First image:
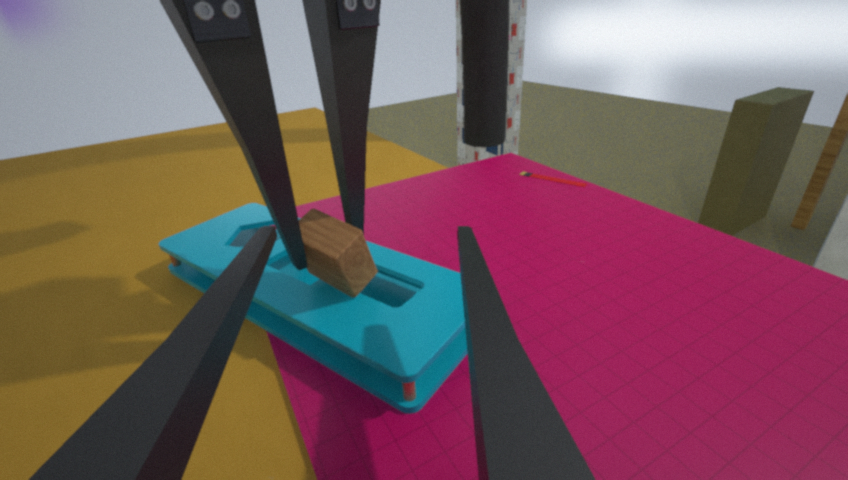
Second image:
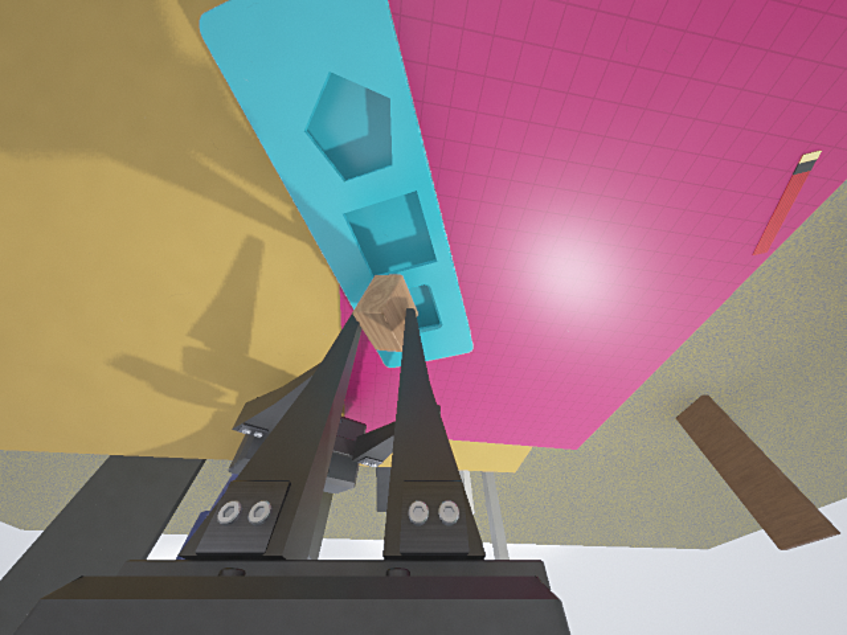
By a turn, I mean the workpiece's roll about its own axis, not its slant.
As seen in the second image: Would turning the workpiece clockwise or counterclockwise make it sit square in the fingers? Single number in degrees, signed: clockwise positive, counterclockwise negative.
16
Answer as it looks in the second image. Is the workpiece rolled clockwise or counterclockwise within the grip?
Counterclockwise
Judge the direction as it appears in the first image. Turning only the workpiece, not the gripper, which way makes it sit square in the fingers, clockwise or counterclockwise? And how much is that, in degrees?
Clockwise, 16°
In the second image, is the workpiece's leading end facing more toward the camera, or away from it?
Away
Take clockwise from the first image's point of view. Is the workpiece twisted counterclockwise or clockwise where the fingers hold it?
Counterclockwise
